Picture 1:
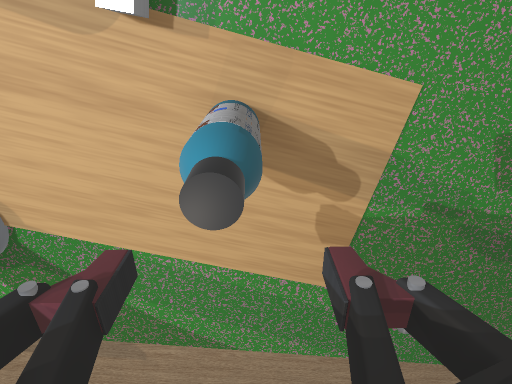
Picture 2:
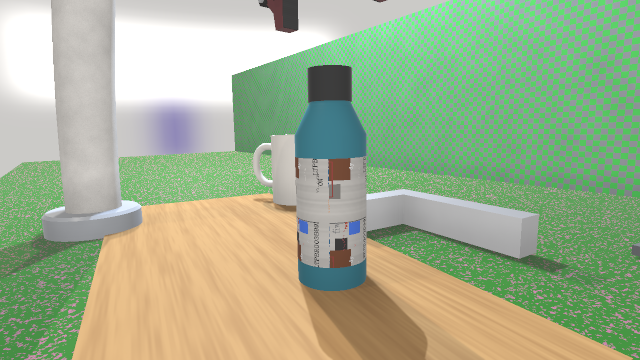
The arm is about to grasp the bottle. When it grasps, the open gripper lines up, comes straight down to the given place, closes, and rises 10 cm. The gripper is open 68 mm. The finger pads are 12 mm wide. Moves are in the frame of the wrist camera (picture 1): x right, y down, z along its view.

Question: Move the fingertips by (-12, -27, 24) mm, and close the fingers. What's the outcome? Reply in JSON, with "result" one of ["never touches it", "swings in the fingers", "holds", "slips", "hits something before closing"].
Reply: {"result": "holds"}
